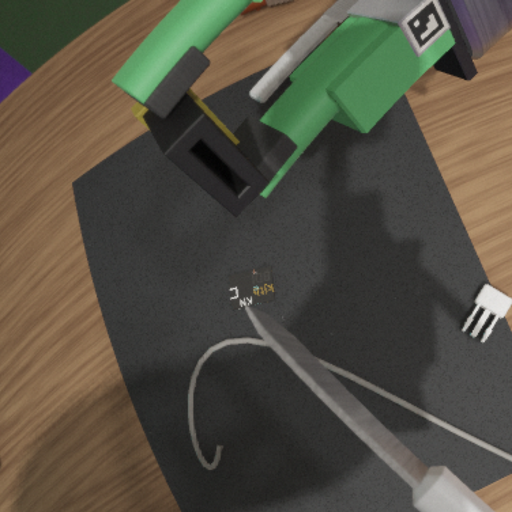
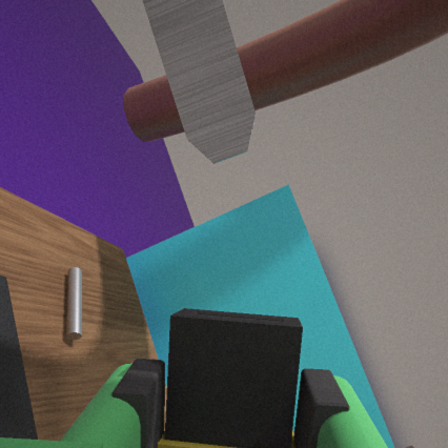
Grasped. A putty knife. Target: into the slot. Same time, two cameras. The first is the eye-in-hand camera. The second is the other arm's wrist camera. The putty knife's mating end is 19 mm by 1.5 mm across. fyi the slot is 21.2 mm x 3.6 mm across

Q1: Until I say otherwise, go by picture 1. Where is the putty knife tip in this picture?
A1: [255, 310]

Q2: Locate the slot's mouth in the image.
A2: [220, 169]

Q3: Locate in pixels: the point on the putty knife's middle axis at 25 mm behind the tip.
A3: [333, 392]

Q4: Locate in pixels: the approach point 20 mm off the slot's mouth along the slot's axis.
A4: [247, 203]

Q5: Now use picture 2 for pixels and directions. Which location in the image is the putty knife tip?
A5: [230, 157]

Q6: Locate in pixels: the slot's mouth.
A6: [238, 316]

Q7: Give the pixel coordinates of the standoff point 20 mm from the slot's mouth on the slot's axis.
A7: [244, 233]

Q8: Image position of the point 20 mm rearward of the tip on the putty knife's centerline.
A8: [206, 79]

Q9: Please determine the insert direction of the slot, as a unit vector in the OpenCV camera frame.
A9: [-0.07, 0.99, 0.16]

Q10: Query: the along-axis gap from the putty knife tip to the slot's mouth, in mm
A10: 40.3 mm

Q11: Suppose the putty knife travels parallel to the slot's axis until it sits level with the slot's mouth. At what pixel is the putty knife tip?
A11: [220, 307]

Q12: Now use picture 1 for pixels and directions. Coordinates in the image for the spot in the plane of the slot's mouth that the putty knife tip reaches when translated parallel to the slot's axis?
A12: [197, 221]

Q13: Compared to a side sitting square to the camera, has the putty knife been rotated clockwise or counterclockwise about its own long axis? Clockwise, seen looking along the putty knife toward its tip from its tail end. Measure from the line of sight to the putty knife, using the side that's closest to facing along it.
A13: Counterclockwise

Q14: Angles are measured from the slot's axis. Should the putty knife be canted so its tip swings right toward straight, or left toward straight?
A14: Right

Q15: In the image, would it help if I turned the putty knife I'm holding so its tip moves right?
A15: Yes

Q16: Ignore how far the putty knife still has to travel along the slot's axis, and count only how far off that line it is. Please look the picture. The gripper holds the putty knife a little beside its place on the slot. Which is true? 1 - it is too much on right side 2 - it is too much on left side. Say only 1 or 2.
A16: 2

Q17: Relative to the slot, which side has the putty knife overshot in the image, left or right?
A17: Left

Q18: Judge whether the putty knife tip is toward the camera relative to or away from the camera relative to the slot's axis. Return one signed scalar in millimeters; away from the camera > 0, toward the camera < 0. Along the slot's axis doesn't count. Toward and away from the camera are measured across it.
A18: 8.9

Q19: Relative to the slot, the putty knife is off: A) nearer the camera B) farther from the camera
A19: B

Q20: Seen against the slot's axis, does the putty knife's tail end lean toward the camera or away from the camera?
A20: Away

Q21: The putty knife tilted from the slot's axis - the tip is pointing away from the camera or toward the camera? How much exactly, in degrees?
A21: Toward, 21°

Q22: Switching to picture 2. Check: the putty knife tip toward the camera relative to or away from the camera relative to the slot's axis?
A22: Away
